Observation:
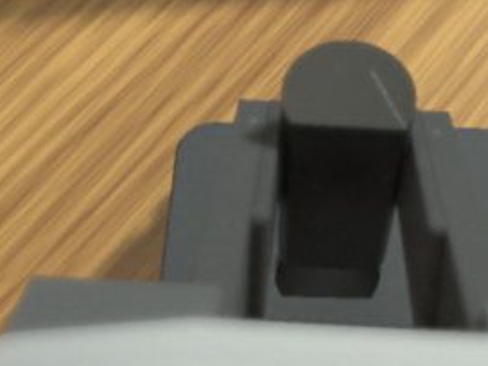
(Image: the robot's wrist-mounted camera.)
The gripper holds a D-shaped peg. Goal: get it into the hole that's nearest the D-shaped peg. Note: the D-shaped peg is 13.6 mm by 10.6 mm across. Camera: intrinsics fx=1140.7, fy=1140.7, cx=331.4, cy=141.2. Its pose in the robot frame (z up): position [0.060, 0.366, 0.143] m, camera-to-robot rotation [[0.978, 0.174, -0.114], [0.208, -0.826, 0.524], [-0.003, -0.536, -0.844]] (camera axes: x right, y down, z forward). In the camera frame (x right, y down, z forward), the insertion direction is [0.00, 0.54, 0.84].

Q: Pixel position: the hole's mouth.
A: [327, 269]

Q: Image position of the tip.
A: [332, 240]

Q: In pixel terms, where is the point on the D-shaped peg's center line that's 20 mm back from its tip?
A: [342, 153]

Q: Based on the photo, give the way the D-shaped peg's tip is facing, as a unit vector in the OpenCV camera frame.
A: [-0.05, 0.54, 0.84]

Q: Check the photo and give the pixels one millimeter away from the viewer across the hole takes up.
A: 7.0

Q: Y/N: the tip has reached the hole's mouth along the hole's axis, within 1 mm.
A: no

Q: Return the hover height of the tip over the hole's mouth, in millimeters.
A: 8.8

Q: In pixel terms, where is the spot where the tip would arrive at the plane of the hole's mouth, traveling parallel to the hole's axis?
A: [332, 272]

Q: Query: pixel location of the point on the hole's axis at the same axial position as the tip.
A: [326, 237]

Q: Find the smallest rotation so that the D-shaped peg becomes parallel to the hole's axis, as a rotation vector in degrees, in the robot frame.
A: [1, -3, 0]

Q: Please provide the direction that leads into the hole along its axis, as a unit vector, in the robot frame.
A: [0.00, 0.00, -1.00]

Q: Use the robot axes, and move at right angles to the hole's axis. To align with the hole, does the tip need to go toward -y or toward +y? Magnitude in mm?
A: 0.2 mm +y

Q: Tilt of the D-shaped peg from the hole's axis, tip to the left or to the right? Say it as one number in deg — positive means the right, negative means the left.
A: -3

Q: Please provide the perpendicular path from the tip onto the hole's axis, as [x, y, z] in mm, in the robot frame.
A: [-0.8, 0.2, 0.0]

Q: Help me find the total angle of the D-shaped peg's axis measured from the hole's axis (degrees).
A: 3
